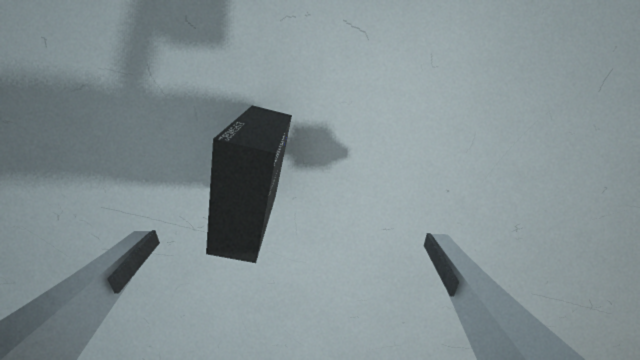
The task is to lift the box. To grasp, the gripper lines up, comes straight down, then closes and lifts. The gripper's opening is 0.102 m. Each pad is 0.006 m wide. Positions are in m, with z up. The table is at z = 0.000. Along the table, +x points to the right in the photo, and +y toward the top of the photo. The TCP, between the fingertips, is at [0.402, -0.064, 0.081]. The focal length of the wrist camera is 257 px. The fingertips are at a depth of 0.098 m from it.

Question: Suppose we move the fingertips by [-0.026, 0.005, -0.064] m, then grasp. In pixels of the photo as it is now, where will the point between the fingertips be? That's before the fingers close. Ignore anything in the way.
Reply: [258, 160]

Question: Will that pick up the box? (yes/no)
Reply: yes

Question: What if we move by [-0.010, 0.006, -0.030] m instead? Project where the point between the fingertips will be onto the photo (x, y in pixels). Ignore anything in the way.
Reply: [275, 187]

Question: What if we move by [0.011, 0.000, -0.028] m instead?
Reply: [321, 199]

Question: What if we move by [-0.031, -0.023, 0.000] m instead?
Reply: [220, 279]
